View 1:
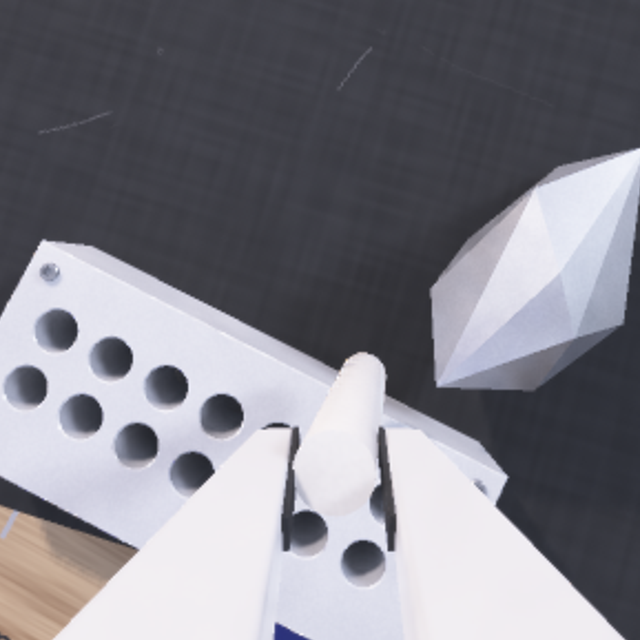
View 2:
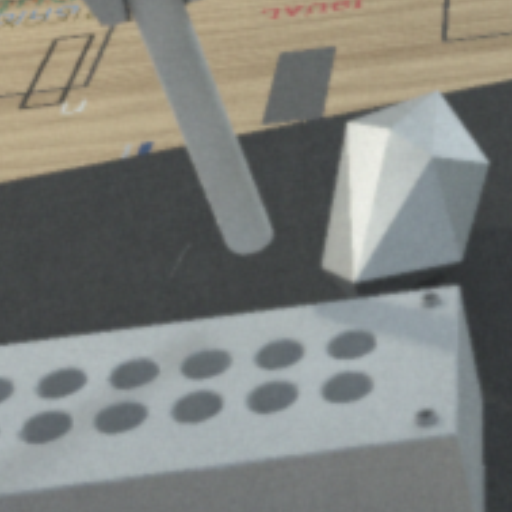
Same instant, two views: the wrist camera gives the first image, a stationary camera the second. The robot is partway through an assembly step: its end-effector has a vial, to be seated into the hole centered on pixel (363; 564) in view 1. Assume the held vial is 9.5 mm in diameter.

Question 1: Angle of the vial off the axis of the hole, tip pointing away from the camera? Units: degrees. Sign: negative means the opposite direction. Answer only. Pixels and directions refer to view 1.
0
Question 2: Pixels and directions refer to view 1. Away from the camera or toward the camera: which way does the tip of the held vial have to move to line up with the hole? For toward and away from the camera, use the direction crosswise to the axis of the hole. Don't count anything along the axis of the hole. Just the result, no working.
Away
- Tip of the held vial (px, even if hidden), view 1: (363, 375)
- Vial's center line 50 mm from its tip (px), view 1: (343, 443)
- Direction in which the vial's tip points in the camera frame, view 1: [0.09, 0.08, 0.99]
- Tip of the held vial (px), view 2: (251, 241)
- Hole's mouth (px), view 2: (347, 386)
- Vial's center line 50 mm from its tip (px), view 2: (162, 18)
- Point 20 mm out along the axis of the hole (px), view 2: (323, 297)
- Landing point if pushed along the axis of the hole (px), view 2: (265, 291)
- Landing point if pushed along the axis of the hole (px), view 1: (361, 366)
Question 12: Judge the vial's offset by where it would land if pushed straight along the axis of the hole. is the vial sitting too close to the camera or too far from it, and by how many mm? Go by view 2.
too far from the camera, 41.7 mm
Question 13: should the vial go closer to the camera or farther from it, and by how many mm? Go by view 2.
closer to the camera, 41.7 mm
